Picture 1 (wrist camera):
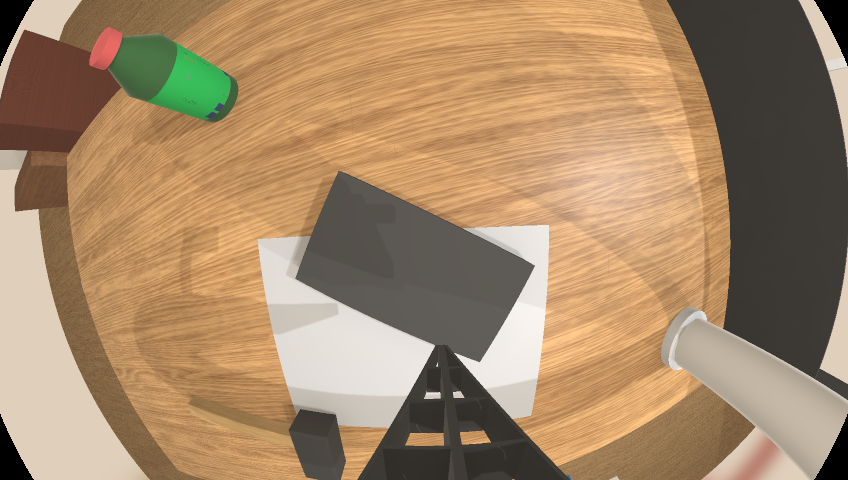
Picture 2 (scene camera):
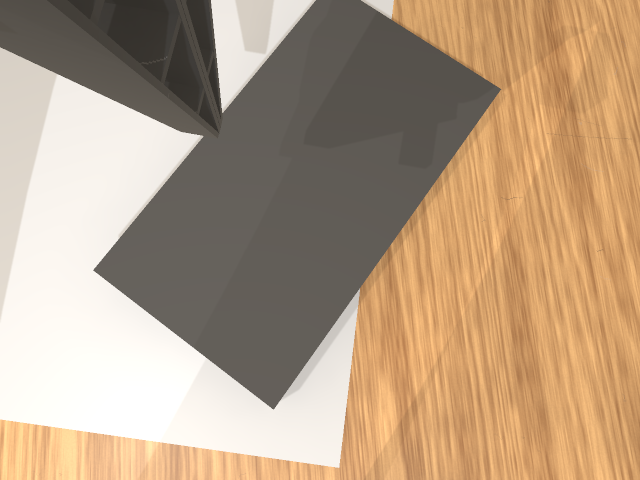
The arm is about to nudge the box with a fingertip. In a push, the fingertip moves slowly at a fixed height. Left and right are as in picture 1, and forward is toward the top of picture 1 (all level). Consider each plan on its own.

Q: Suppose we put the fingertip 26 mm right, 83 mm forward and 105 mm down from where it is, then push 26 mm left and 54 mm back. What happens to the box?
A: It slides, and turns clockwise by about 10° (seen from above).

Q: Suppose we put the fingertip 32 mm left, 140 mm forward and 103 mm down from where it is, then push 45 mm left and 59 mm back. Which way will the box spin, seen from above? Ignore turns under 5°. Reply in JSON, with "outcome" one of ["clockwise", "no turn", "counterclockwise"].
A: {"outcome": "counterclockwise"}

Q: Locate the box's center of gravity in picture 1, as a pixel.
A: (413, 270)

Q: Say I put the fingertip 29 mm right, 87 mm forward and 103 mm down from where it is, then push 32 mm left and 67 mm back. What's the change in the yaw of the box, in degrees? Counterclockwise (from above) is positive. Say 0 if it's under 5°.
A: -14

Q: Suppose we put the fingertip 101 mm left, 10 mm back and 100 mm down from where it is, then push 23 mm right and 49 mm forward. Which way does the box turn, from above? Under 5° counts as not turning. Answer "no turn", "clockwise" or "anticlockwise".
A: clockwise

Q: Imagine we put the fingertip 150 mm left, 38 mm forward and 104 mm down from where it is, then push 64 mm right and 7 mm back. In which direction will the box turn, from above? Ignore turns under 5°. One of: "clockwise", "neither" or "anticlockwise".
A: neither
